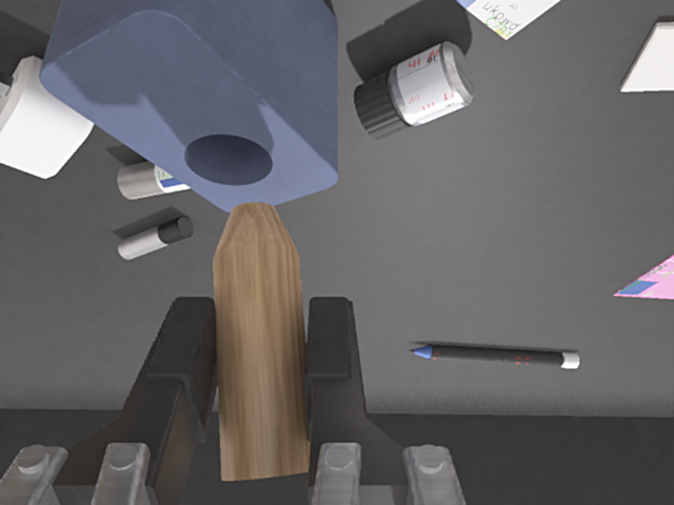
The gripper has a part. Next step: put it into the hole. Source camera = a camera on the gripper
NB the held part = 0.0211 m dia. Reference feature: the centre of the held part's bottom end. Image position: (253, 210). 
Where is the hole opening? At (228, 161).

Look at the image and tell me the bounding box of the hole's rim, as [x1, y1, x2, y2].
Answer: [184, 134, 272, 185]
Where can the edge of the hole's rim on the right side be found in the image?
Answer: (272, 166)
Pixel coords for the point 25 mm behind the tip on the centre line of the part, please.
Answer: (259, 306)
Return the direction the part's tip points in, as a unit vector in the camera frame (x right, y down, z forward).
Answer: [-0.10, -0.95, 0.29]
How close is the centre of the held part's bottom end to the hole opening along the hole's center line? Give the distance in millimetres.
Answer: 8.4 mm
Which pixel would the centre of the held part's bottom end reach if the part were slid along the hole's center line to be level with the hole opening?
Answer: (255, 182)
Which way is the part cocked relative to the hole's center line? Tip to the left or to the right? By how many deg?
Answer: left, 7°
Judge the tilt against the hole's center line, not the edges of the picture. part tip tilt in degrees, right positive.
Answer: -7
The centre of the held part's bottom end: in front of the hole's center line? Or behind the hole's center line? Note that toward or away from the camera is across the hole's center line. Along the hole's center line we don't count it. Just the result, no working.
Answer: behind
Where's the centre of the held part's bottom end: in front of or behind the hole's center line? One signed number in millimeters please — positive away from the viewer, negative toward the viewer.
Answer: 8.3
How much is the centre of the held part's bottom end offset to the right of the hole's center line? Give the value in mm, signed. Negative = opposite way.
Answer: 7.1
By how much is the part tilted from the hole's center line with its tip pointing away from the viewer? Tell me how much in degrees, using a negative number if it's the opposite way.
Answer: -8
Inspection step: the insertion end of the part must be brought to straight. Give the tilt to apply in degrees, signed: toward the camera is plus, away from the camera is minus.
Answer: -8°
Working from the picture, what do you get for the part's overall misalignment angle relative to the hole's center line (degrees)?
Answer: 11°
